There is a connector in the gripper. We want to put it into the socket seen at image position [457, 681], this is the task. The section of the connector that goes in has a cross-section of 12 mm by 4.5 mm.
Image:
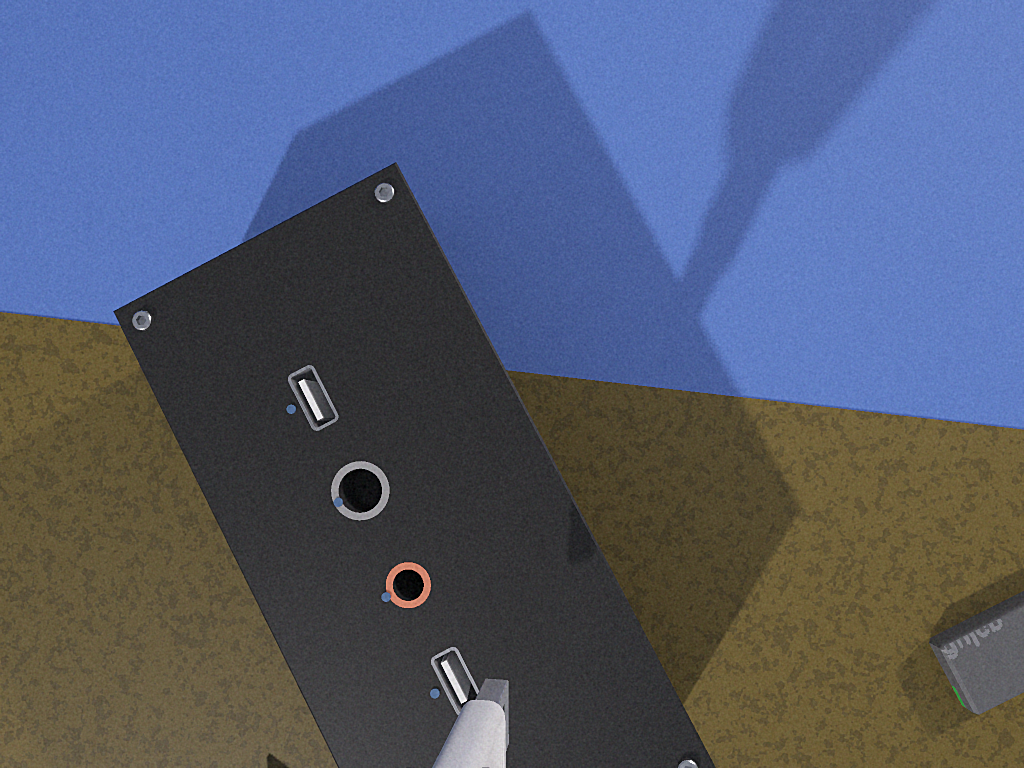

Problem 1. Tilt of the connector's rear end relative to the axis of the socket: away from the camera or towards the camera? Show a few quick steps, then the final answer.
If it were straight, the connector would be seen about 21° from end-on
It's seen about 27° from end-on
Its rear end leans 27 - 21 = 6° away from the camera, so its tip points towards the camera
Final answer: away
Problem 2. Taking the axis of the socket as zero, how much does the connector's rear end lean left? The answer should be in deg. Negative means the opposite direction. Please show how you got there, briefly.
Tip at (496, 710)
10 mm back along its center line: (486, 737)
If it were straight, that would be at (493, 733)
The difference has a component of 6.8 px left
At about 5.85 px/mm, that's 6.8 / 5.85 = 1.2 mm
Its rear end leans asin(1.2 / 10) = 7° that way, so its tip points right
Final answer: +7
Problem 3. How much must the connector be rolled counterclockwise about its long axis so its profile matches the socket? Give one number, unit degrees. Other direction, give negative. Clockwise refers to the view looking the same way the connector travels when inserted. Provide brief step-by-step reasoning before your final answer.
Across its tip, its midline runs from (484, 710) to (508, 711)
Matched to the socket, that would run from (486, 715) to (507, 706)
So it's rolled about 28° clockwise
Final answer: +28
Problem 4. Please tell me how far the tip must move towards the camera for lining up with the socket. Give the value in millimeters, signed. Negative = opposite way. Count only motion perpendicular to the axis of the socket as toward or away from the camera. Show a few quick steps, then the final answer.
Tip at (496, 710), socket at (457, 681)
Gap along the axis ≈ 21.7 mm
Pushed straight in, it lands at (501, 671)
Its miss has a component of 20.0 px towards the camera
Scale that way ≈ 4.74 px/mm
Offset = 20.0 / 4.74 = 4.2 mm
Final answer: -4.2
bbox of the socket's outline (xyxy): [433, 649, 481, 713]
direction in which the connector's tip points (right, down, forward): [0.16, -0.02, 0.99]
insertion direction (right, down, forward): [0.03, 0.05, 1.00]
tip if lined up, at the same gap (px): (444, 722)
